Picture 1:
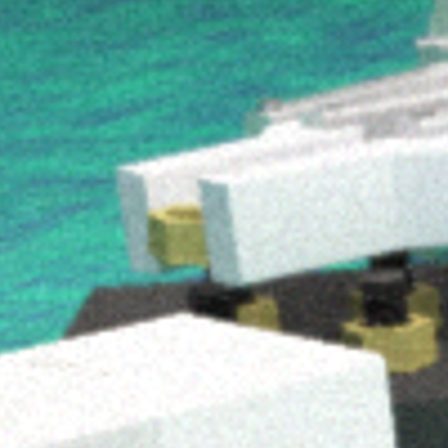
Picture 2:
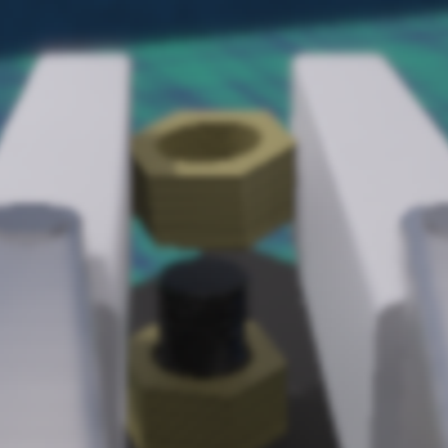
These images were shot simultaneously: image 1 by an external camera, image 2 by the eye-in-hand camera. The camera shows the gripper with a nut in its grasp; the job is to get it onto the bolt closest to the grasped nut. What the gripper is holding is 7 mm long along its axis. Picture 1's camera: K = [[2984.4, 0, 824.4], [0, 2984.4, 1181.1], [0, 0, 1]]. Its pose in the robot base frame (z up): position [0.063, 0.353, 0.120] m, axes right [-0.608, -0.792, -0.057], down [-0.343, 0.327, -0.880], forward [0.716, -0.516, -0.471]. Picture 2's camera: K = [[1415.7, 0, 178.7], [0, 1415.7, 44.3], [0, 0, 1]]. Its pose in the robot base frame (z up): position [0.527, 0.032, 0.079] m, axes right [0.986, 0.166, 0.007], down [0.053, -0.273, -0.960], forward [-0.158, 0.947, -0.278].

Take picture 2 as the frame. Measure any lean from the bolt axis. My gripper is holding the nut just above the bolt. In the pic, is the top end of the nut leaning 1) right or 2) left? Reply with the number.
2
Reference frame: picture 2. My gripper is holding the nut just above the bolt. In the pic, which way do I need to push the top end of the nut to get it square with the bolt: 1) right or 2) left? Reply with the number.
1
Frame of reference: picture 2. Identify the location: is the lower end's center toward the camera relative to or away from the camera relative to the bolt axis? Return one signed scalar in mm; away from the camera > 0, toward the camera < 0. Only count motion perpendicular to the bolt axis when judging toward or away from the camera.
1.0
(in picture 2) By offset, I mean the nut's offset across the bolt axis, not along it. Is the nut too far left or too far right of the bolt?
right
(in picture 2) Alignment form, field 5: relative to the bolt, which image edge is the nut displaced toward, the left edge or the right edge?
Right edge
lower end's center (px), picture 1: (196, 257)
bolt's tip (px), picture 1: (210, 288)
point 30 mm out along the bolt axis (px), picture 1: (180, 90)
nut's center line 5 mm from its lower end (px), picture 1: (194, 225)
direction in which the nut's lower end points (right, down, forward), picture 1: [-0.05, 0.87, 0.49]
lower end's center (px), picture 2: (215, 215)
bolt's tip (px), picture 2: (202, 274)
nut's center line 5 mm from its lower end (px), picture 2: (211, 161)
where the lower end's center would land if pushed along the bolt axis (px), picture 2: (215, 269)
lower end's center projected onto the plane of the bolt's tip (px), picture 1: (201, 289)
